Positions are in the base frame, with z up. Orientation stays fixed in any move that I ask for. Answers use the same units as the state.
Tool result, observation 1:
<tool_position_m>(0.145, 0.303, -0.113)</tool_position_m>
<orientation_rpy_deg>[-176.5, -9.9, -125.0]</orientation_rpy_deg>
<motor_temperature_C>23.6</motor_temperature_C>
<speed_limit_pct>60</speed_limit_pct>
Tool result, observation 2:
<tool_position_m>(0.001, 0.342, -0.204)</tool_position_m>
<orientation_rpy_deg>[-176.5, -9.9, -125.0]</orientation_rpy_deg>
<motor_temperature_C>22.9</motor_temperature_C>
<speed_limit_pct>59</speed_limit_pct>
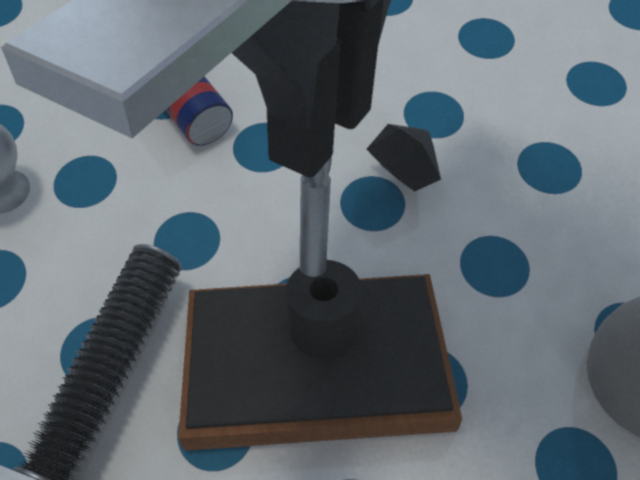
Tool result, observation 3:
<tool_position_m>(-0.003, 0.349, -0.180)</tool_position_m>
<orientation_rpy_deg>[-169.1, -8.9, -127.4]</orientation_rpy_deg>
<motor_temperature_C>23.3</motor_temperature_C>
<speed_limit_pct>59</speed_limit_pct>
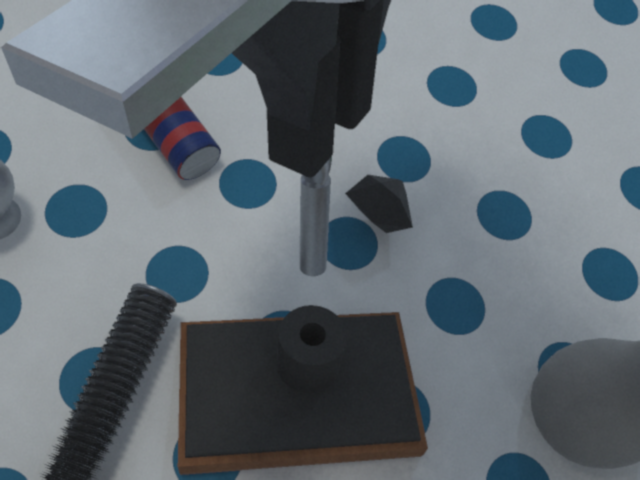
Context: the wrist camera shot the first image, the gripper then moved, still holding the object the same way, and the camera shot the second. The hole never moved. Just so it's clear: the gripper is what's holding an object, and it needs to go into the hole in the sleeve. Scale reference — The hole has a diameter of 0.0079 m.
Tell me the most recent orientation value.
[-169.1, -8.9, -127.4]

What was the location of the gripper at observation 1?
(0.145, 0.303, -0.113)

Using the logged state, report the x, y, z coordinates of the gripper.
(-0.003, 0.349, -0.180)
